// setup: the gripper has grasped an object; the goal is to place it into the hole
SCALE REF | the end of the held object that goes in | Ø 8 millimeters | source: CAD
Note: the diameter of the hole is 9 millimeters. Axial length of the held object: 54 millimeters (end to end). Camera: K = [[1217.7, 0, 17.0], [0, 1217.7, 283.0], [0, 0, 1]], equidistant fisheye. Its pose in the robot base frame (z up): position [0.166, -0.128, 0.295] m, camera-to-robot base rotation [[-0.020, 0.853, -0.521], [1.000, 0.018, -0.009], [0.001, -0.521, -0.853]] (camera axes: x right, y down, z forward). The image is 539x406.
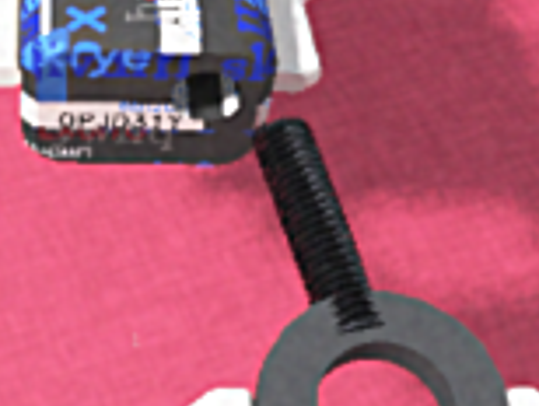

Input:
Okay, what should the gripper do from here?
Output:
Tilt the object's back end 11° left and 7° towards the camera, pivoting on its leading end. Move the object 8.7 mm left and 6.4 mm towards the camera. Then push it straight in.
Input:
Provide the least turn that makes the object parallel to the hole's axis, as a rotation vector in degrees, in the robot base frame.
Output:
[1, -4, -12]
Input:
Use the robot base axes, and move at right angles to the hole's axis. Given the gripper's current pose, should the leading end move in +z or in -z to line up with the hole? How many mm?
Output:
4.2 mm +z
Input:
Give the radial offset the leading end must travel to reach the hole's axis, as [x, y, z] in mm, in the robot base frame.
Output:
[-0.2, -10.0, 4.2]
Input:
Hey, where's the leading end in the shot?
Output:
[280, 134]
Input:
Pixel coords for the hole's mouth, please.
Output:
[205, 96]
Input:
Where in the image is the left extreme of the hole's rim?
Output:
[170, 101]
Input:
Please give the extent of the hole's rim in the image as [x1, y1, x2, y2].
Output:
[169, 71, 241, 120]
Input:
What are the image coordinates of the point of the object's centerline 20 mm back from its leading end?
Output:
[330, 267]
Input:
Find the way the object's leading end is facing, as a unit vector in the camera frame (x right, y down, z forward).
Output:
[-0.19, -0.85, 0.49]
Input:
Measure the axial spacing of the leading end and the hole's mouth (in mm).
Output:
2.1
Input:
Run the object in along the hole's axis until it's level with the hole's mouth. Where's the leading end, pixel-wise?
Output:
[278, 121]
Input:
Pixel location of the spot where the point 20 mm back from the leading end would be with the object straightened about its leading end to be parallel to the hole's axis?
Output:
[299, 263]
